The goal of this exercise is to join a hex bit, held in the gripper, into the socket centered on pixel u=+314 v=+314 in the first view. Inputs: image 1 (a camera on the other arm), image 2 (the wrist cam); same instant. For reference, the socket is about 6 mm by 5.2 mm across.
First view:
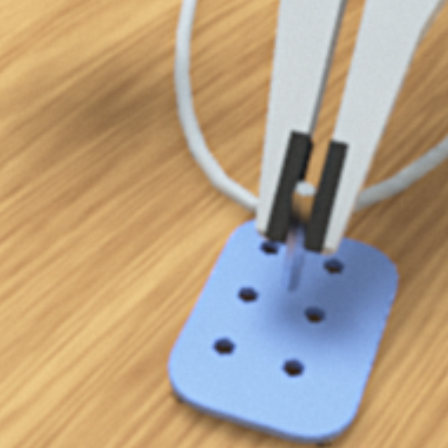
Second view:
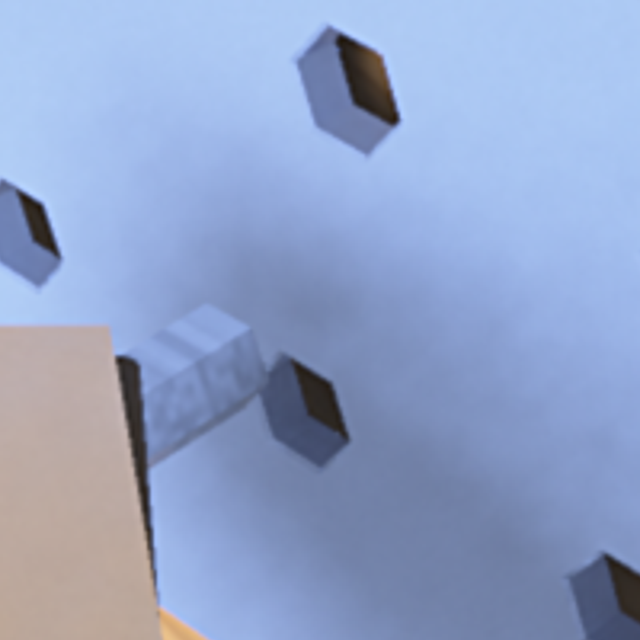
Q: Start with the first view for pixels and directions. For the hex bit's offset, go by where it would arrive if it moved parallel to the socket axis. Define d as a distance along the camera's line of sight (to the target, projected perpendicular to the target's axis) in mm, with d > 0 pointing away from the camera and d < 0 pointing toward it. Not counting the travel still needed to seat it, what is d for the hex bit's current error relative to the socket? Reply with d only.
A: 2

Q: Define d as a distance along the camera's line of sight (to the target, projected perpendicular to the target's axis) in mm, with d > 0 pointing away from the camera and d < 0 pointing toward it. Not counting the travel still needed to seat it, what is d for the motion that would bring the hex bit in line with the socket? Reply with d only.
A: -2

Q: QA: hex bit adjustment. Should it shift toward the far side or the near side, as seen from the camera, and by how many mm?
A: Near side, 2 mm

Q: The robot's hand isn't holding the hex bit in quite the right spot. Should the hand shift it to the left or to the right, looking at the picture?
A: It should shift it to the right.

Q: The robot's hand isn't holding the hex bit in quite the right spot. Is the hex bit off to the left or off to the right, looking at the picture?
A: It's off to the left.
